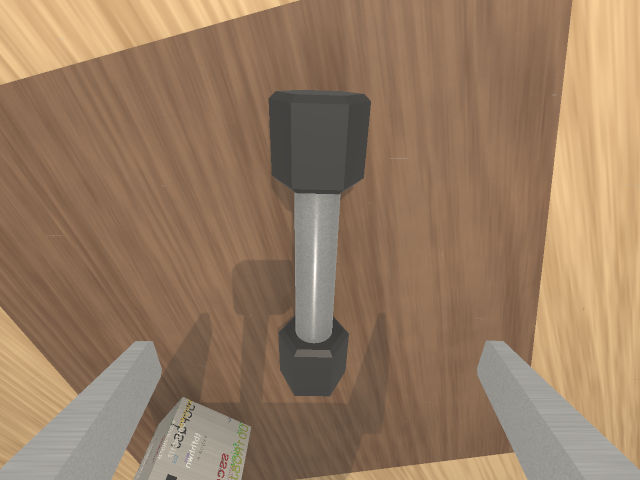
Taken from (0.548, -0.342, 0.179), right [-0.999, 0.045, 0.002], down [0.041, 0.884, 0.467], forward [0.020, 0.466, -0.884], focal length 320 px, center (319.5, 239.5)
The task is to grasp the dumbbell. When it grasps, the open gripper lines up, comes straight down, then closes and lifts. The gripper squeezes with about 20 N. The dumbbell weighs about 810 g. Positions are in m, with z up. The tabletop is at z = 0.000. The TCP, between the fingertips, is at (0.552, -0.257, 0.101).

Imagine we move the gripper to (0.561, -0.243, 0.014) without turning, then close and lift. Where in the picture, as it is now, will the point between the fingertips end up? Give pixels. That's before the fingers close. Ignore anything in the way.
(306, 258)

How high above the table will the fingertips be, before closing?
0.014 m

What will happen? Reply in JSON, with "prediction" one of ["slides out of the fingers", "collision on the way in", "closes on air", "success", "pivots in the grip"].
{"prediction": "success"}

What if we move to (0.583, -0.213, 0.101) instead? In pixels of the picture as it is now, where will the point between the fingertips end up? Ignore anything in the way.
(248, 435)

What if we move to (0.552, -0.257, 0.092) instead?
(321, 334)

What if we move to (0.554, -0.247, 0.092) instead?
(317, 356)

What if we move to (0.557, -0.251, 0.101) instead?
(306, 367)
